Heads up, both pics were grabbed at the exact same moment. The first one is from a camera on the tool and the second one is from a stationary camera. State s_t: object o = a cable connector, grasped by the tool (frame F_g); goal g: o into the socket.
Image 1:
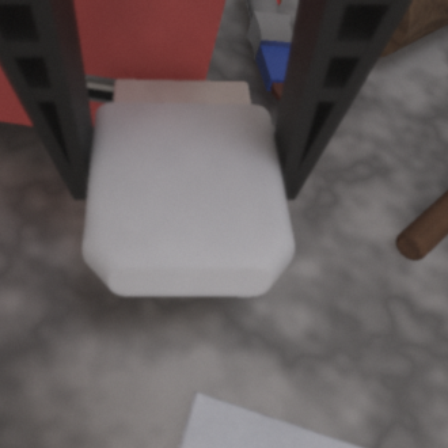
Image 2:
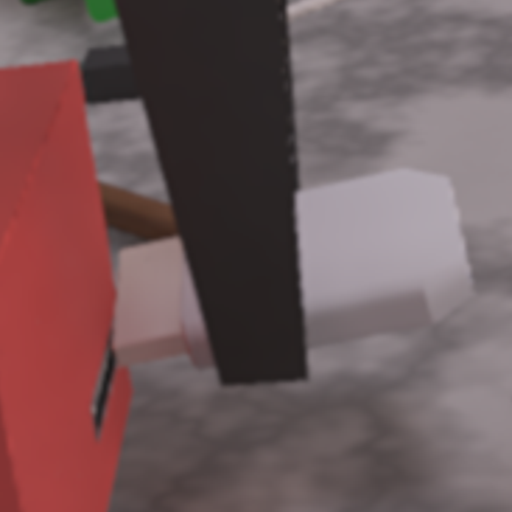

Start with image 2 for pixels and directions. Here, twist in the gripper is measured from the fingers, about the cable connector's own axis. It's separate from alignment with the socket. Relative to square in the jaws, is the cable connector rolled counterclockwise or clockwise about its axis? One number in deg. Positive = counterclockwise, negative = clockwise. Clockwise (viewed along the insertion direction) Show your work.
Across its leading end, its midline runs from (115, 295) to (123, 318)
Square in the fingers, that would run from (115, 296) to (123, 318)
So it's rolled about 2° clockwise
Answer: -2
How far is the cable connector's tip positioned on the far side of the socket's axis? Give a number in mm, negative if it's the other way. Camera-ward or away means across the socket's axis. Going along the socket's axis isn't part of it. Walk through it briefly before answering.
Image 2: leading end at (119, 307), socket at (106, 377)
Image 1: leading end at (181, 89), socket at (108, 91)
Let g be the gap along the axis, d the offset away from image 2's camera, and s the offset downward in image 2
s ≈ -10.4 mm
In image 2 it looks 2.9 mm out along the axis: 0.98 g + 0.18 d = 2.9
In image 1 it looks 14.5 mm across the axis (right is positive): 0.9 d - 0.43 s = 14.5
Solving: g = 0.9 mm, d = 11.1 mm
Answer: 11.1
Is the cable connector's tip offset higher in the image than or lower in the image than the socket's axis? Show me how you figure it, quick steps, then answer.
Leading end at (119, 307), socket at (106, 377)
Gap along the axis ≈ 1.0 mm
Pushed straight in, it lands at (113, 307)
Its miss has a component of 69.3 px up in the image
Scale that way ≈ 6.7 px/mm
Offset = 69.3 / 6.7 = 10.3 mm
Answer: higher
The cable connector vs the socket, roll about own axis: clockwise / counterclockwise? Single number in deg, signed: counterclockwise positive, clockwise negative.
8
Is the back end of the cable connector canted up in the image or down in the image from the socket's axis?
up
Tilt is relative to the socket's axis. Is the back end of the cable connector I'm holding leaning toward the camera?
Yes.
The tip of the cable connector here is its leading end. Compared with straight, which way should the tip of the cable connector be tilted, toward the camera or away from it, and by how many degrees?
Toward the camera, 2°
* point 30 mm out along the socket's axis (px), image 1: (94, 204)
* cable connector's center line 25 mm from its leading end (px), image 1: (185, 170)
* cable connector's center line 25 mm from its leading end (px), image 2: (281, 272)
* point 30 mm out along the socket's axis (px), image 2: (314, 364)
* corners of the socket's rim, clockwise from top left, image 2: (114, 320), (119, 348), (97, 439), (91, 409)
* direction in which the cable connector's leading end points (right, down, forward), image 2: [-0.92, 0.23, 0.33]
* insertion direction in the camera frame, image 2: [-0.94, 0.09, 0.31]
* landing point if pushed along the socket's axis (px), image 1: (181, 86)
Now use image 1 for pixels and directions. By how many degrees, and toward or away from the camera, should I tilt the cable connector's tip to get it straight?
8 degrees, toward the camera.
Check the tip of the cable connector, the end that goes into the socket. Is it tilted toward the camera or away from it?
Away from it
